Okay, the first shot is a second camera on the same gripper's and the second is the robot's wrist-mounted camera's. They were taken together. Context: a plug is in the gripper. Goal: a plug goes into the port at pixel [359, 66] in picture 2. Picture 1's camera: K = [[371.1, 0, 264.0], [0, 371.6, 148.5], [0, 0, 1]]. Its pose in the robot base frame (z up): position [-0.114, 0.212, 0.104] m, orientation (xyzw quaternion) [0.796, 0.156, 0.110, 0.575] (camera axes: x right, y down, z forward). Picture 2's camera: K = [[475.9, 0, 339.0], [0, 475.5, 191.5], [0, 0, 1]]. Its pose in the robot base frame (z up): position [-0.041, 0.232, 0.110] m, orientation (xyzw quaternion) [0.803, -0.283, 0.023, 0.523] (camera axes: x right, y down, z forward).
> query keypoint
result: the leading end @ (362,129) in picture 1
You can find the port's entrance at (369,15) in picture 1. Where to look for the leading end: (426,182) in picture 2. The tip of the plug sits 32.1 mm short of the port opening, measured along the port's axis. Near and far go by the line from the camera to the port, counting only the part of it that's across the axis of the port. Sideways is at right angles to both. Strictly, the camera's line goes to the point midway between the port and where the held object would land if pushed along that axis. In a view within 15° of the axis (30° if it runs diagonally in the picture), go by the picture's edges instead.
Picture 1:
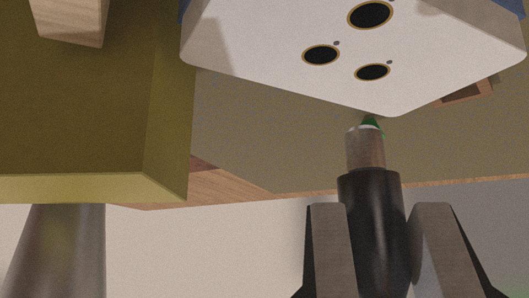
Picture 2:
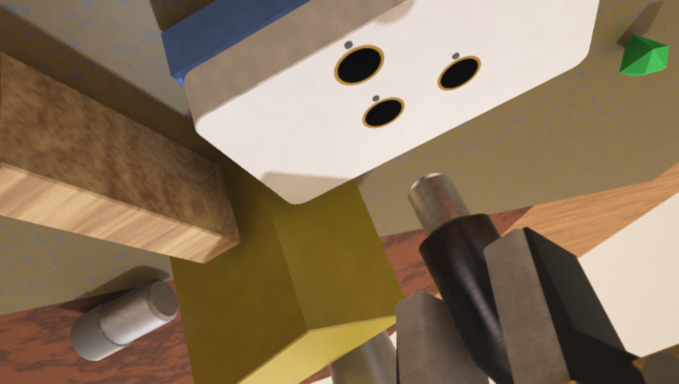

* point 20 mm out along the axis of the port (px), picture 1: (375,77)
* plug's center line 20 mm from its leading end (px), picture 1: (369,199)
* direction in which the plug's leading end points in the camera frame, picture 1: [-0.02, -0.95, 0.32]
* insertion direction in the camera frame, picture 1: [0.00, -0.95, 0.31]
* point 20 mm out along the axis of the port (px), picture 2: (390,128)
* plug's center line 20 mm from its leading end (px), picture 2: (467,259)
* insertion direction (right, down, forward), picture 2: [-0.33, -0.83, 0.45]
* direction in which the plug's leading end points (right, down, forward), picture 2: [-0.35, -0.81, 0.47]
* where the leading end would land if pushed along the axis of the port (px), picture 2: (374,81)
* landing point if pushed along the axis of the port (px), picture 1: (354,33)
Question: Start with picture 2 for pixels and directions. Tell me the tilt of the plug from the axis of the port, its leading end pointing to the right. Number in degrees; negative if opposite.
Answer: -1
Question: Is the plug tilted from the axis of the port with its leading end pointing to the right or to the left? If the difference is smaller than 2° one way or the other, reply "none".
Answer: none
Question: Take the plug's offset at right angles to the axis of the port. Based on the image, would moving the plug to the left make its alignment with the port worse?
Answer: No
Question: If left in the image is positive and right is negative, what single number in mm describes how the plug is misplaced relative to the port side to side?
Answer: -2 mm
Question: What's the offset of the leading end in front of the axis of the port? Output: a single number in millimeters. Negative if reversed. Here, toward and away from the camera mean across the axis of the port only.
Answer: -9
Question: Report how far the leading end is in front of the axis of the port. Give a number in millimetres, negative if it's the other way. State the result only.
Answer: -9
